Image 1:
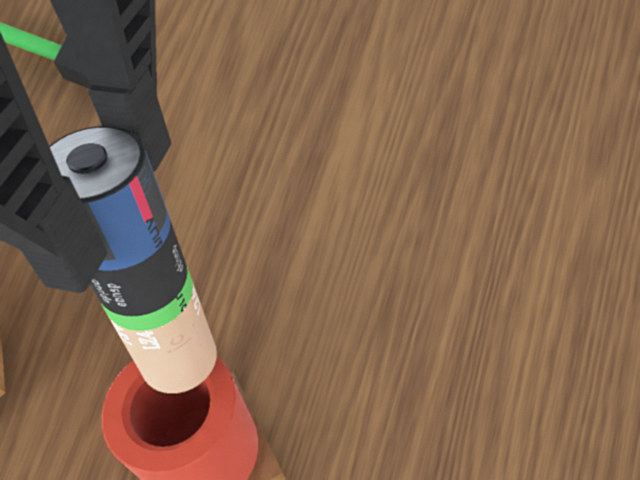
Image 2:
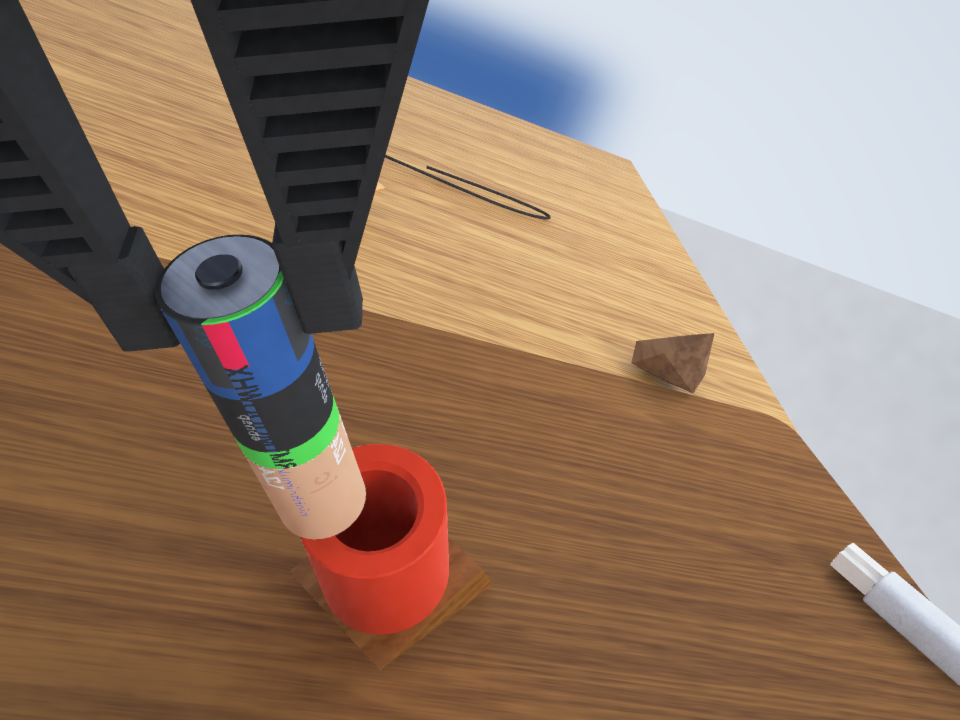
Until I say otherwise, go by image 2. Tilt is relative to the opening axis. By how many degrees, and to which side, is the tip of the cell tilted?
4° to the right
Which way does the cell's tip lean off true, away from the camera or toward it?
Toward
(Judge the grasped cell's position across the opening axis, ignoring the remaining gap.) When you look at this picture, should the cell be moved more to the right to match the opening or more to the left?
right
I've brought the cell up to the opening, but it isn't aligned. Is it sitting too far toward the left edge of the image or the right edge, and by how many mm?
The left edge, 9.6 mm
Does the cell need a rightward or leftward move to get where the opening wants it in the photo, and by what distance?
Rightward, 9.6 mm
